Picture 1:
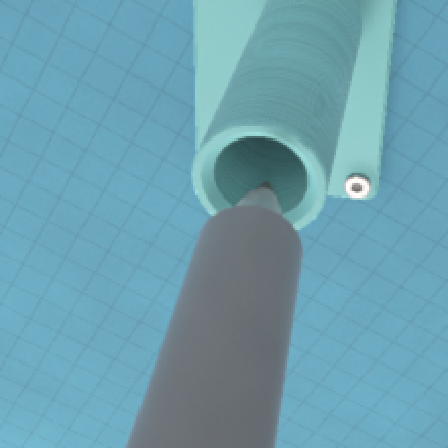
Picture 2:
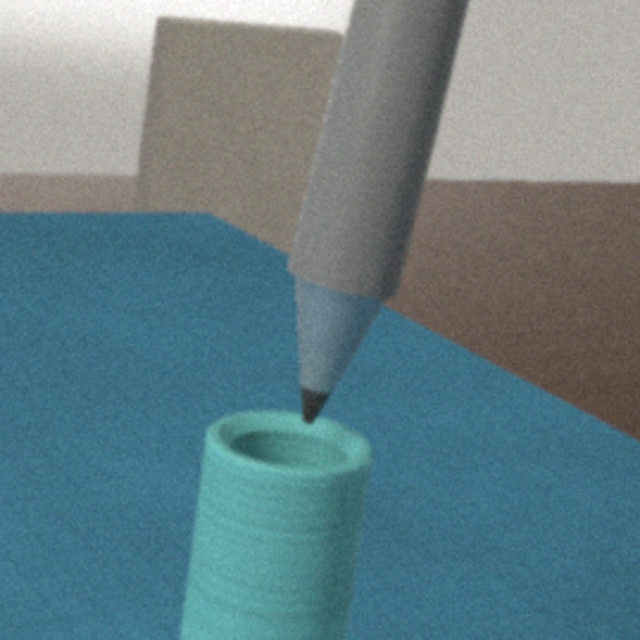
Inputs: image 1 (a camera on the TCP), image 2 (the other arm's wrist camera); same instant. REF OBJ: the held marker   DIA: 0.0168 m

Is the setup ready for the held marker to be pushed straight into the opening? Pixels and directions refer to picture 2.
Not yet. Tilt the held marker's tail end 6.1° left and 3.3° to the near side, pivoting on its leading end. Shift the held marker 2.3 mm left. Then slide it straight in.
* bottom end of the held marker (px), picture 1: [265, 185]
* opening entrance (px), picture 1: [259, 183]
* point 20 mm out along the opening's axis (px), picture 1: [236, 251]
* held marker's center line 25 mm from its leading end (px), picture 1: [247, 262]
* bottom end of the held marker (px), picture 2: [308, 422]
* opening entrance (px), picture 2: [290, 439]
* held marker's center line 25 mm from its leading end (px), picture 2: [348, 259]
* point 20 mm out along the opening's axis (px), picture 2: [307, 308]
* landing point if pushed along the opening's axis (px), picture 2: [305, 440]
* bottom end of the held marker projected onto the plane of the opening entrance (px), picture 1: [268, 176]
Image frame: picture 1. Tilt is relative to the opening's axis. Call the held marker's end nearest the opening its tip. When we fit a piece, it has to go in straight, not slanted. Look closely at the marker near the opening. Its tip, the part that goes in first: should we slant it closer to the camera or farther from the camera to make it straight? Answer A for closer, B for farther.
A
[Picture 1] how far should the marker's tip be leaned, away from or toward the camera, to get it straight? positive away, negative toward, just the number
-6.6°
